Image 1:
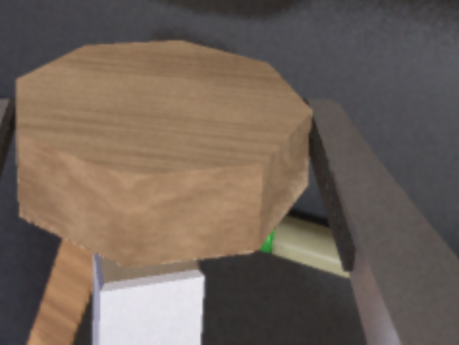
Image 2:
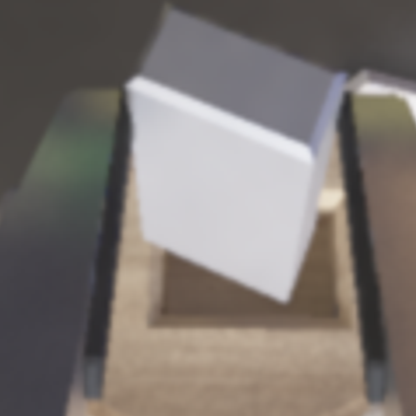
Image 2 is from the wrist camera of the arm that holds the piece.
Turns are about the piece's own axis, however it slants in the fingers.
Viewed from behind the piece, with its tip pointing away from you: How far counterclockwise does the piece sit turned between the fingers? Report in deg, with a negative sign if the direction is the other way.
-22

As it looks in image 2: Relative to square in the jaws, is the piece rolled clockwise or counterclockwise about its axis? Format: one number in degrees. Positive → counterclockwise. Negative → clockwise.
-22

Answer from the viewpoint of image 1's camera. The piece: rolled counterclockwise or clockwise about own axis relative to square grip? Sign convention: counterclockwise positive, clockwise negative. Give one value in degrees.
22

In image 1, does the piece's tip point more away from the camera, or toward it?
toward

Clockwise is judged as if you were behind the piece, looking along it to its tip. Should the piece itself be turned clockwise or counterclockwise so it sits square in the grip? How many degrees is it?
counterclockwise, 22°
